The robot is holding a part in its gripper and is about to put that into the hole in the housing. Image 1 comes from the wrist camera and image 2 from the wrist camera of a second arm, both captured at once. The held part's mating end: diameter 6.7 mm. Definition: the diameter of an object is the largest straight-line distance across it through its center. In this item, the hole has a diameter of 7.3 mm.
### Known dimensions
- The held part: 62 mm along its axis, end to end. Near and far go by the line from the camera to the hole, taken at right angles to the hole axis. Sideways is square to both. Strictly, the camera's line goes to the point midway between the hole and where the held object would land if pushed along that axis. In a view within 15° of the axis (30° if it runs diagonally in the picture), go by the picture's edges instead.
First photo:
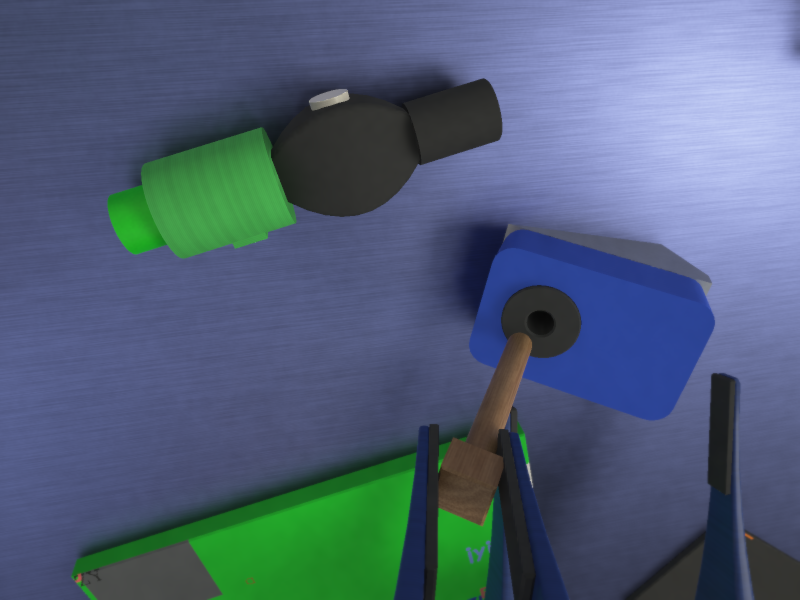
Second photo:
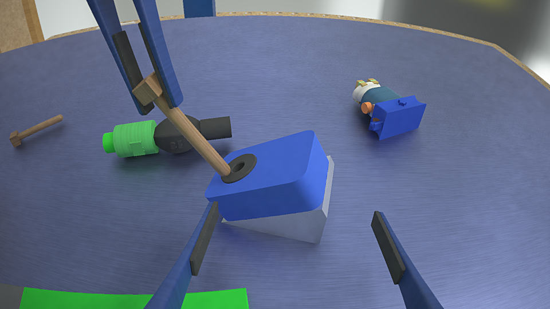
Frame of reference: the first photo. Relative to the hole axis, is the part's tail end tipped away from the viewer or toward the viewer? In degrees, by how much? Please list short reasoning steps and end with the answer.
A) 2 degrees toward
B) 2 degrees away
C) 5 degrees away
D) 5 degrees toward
If it were straight, the part would be seen about 26° from end-on
It's seen about 31° from end-on
Its tail end leans 31 - 26 = 5° away from the viewer, so its tip points toward the viewer
So: C
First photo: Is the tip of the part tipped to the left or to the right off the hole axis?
Right
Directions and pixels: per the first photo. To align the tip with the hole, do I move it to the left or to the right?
Right
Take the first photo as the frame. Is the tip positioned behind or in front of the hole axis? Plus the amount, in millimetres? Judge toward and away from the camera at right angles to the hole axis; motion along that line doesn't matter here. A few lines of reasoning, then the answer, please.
The first photo: tip at (521, 339), hole at (540, 323)
The second photo: tip at (227, 174), hole at (237, 166)
Let g be the gap along the axis, d the offset away from the first photo's camera, and s the offset to the right in the first photo
s ≈ -3.6 mm
In the first photo it looks 5.4 mm out along the axis: 0.41 g + 0.91 d + 0.02 s = 5.4
In the second photo it looks 0.0 mm out along the axis: 0.89 g - 0.36 d - 0.29 s = 0.0
Solving: g = 1.1 mm, d = 5.5 mm
So: 5.5 mm behind
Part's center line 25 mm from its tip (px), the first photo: (502, 389)
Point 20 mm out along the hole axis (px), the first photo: (531, 356)
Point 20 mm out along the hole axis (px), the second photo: (216, 137)
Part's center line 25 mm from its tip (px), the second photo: (196, 139)
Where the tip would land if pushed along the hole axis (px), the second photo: (228, 175)
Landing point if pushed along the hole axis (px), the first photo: (522, 337)
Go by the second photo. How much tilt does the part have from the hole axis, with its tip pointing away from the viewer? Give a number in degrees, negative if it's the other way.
+2
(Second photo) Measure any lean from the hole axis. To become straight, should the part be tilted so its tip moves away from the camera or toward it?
It should be tilted so its tip moves toward the camera.
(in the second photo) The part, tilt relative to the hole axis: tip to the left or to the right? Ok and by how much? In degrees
5 degrees right
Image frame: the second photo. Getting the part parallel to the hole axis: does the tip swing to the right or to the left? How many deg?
5 degrees left
